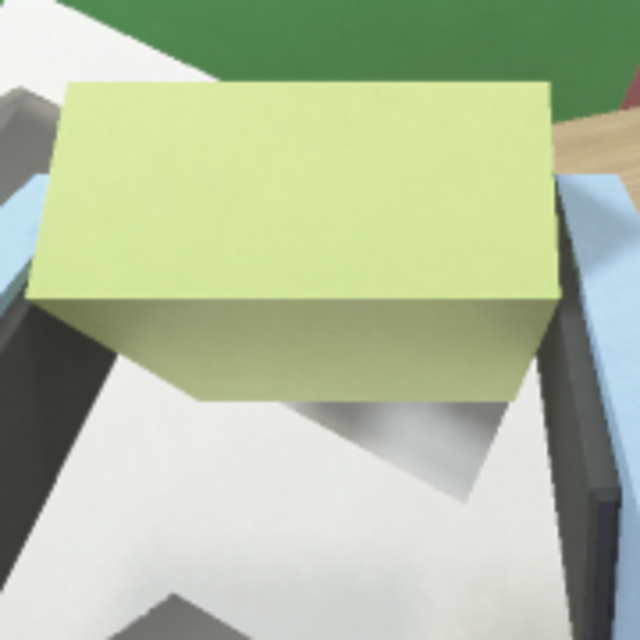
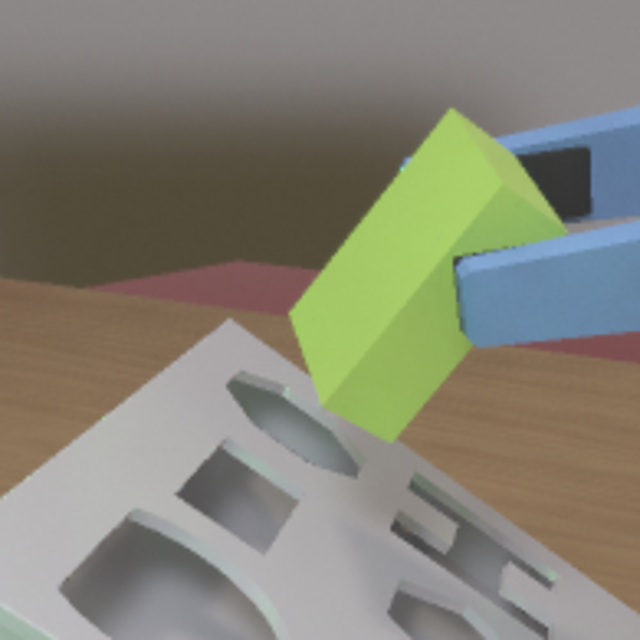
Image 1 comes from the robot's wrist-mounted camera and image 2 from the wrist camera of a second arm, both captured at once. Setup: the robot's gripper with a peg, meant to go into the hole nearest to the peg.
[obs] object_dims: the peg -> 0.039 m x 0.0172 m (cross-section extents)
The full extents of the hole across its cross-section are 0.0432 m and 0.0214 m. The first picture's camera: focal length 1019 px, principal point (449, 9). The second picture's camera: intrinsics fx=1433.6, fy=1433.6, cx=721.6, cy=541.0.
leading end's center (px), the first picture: (359, 328)
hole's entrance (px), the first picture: (371, 368)
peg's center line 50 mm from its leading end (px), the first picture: (312, 212)
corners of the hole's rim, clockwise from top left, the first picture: (286, 246), (525, 368), (465, 505), (215, 368)
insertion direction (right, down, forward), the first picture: [-0.04, 0.48, 0.87]
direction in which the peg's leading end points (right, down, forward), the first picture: [0.00, 0.47, 0.88]
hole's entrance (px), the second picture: (245, 493)
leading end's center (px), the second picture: (338, 376)
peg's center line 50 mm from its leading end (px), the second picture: (485, 195)
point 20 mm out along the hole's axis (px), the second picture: (297, 423)
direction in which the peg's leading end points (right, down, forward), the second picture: [-0.66, 0.71, 0.23]
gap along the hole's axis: 34 mm
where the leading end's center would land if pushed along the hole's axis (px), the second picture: (248, 495)
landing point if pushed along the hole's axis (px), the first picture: (367, 374)
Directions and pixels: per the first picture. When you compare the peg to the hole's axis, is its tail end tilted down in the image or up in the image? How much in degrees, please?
down, 1°
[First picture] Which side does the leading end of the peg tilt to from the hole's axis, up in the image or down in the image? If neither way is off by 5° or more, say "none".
none
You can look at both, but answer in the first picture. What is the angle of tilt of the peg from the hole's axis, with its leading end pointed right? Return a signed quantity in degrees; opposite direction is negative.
+2
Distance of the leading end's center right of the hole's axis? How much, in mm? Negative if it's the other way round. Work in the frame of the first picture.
0
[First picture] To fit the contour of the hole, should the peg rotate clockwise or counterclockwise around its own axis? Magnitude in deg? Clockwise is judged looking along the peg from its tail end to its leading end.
clockwise, 26°
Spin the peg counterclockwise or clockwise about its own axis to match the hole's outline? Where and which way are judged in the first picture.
clockwise
